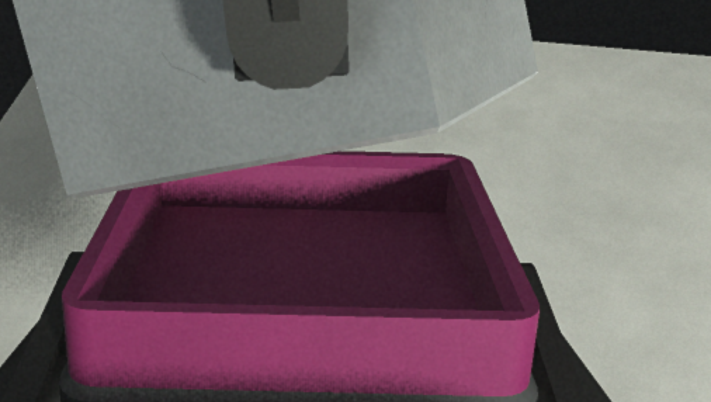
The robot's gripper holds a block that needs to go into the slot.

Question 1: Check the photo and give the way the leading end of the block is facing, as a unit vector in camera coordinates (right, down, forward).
[0.23, 0.96, 0.15]
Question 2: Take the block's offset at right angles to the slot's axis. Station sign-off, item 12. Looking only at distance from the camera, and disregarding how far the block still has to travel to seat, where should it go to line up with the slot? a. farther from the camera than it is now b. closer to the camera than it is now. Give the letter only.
a
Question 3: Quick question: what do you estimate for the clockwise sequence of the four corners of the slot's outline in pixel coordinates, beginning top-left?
(159, 153), (450, 161), (508, 304), (93, 294)
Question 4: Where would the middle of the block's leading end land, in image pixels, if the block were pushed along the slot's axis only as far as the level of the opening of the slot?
(320, 233)
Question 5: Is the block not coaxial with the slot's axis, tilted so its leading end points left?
No
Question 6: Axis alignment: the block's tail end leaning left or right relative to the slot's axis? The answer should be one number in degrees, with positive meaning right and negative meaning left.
-15
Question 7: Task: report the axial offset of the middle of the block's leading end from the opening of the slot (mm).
18.0 mm
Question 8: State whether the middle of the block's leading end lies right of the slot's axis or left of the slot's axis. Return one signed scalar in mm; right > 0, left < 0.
3.0
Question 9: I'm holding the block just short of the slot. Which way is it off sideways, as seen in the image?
Right.
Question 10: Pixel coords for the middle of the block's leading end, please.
(323, 132)
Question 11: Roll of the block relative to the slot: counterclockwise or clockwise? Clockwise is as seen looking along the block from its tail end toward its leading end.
Clockwise
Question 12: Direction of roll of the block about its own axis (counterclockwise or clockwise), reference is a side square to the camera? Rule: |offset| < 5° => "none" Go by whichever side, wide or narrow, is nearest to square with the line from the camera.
Clockwise
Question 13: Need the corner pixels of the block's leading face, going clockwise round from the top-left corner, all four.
(76, 198), (257, 132), (533, 77), (436, 133)
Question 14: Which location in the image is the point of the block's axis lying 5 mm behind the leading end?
(316, 102)
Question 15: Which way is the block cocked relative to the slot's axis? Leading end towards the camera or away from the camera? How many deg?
Towards, 14°
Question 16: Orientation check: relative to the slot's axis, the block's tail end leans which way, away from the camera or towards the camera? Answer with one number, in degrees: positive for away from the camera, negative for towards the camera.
14
